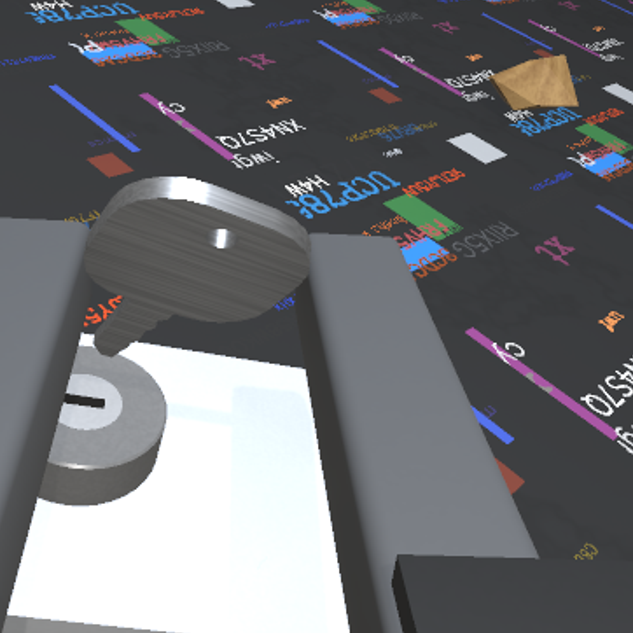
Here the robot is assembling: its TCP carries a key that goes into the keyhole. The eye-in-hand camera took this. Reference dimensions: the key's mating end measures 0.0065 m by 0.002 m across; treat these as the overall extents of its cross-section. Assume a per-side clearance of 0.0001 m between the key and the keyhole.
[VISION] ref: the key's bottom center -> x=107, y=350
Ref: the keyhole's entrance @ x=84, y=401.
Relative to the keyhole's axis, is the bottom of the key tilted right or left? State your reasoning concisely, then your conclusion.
Bottom at x=107, y=350
30 mm back along its center line: x=184, y=268
If it were straight, that would be at x=137, y=190
The difference has a component of 58.4 px right
At about 7.49 px/mm, that's 58.4 / 7.49 = 7.8 mm
Its back end leans asin(7.8 / 30) = 15° that way, so its bottom points left
Answer: left
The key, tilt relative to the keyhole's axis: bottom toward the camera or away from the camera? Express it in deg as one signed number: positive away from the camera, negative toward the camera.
23
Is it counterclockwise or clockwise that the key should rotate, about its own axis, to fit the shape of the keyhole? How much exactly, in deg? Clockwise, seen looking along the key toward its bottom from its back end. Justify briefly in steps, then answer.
Across its bottom, its midline runs from x=101, y=348 to x=112, y=351
Matched to the keyhole, that would run from x=101, y=348 to x=112, y=352
So it's rolled about 2° counterclockwise
Answer: clockwise, 2 degrees
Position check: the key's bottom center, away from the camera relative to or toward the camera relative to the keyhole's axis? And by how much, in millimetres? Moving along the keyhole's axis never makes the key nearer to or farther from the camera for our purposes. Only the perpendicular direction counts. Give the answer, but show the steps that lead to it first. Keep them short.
Bottom at x=107, y=350, keyhole at x=84, y=401
Gap along the axis ≈ 9.5 mm
Pushed straight in, it lands at x=98, y=392
Its miss has a component of 10.8 px away from the camera
Scale that way ≈ 4.38 px/mm
Offset = 10.8 / 4.38 = 2.5 mm
Answer: away, 2.5 mm
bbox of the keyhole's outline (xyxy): [62, 393, 105, 409]
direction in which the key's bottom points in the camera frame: [-0.46, 0.40, 0.79]
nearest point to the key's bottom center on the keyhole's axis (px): x=91, y=358
